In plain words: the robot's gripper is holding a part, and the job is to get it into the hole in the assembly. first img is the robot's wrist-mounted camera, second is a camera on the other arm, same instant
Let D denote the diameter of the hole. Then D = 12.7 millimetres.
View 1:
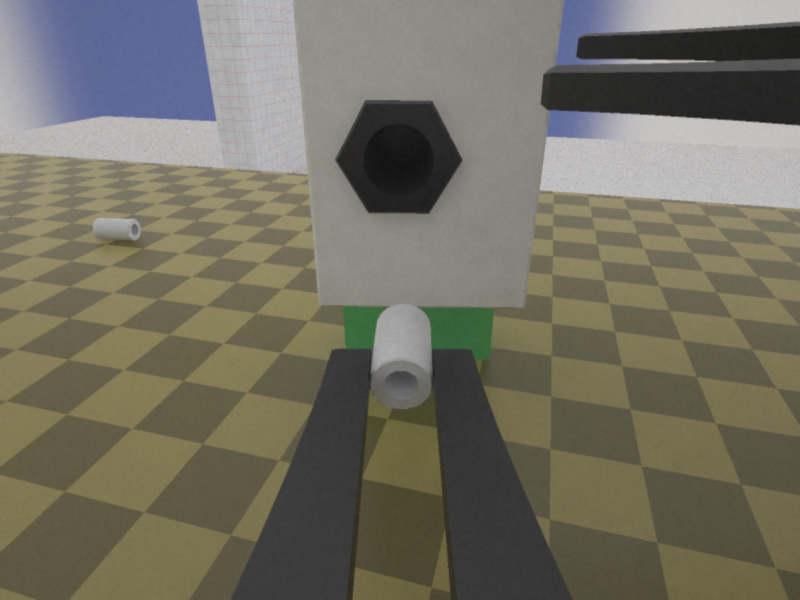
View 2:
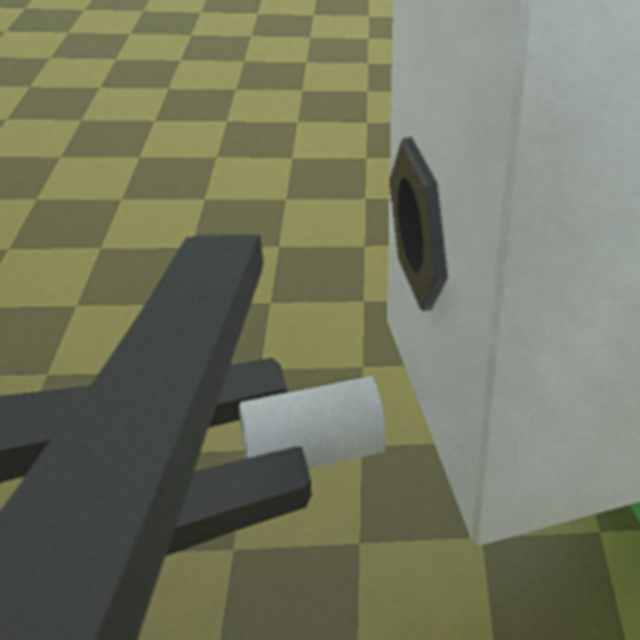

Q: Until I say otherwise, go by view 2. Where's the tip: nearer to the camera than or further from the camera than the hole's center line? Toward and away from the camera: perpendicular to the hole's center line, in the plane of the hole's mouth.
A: Further

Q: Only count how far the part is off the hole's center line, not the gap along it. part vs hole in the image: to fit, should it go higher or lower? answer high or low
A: high

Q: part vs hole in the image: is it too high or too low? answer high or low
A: low
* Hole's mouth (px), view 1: (398, 160)
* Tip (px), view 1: (403, 327)
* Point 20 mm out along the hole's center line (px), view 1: (394, 191)
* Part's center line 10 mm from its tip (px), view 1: (402, 355)
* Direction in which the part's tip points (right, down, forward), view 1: [0.02, -0.46, 0.89]
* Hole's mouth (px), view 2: (409, 225)
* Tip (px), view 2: (376, 414)
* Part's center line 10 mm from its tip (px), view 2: (307, 428)
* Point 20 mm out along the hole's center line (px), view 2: (254, 248)
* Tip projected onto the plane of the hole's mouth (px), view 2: (406, 407)
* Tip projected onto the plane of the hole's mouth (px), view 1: (403, 316)
